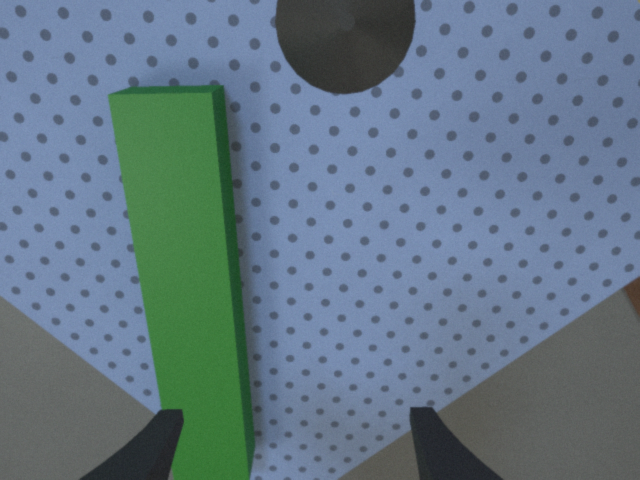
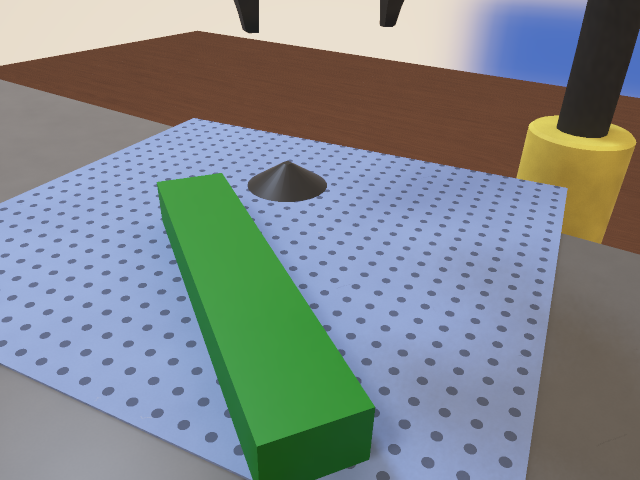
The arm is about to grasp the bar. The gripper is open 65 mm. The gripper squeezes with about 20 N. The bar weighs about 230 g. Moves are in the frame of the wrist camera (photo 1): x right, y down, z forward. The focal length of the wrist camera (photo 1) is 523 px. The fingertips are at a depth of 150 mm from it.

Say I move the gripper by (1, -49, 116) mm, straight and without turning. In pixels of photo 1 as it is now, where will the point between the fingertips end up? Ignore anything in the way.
(308, 241)

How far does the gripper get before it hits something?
About 101 mm

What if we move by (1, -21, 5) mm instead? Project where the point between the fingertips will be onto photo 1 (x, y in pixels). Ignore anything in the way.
(300, 336)
